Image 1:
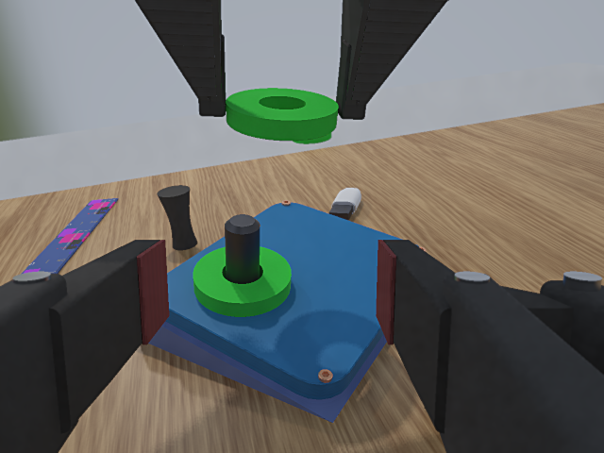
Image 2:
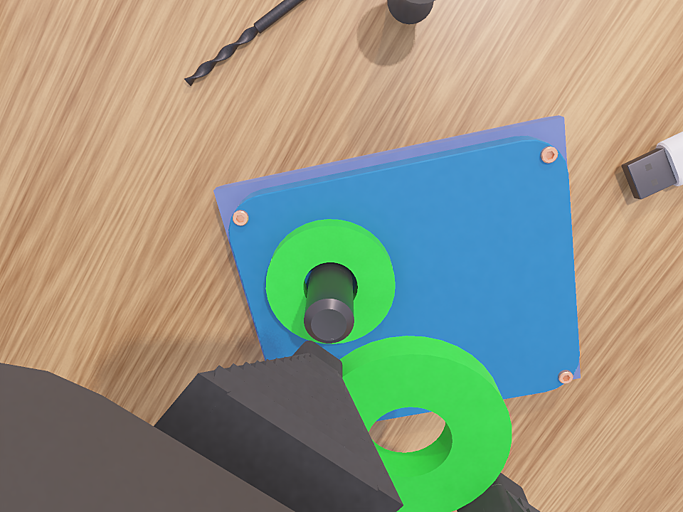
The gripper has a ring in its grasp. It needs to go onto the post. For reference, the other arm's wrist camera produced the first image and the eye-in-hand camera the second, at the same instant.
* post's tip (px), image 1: [242, 220]
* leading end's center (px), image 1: [281, 121]
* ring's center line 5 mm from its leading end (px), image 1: [282, 107]
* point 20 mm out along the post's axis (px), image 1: [242, 170]
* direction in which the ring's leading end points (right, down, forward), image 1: [-0.06, 0.86, 0.51]
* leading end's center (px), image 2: [405, 419]
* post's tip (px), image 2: [328, 325]
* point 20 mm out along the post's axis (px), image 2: [326, 367]
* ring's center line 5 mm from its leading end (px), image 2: [408, 436]
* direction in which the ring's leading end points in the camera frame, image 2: [0.00, -0.36, 0.93]
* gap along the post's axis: 35.2 mm
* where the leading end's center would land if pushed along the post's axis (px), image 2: [390, 333]
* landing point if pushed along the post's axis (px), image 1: [278, 209]
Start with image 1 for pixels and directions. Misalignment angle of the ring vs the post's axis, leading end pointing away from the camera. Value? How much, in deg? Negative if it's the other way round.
0
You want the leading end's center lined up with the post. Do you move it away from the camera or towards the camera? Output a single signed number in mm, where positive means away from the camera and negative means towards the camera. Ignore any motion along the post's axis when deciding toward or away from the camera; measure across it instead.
-9.0
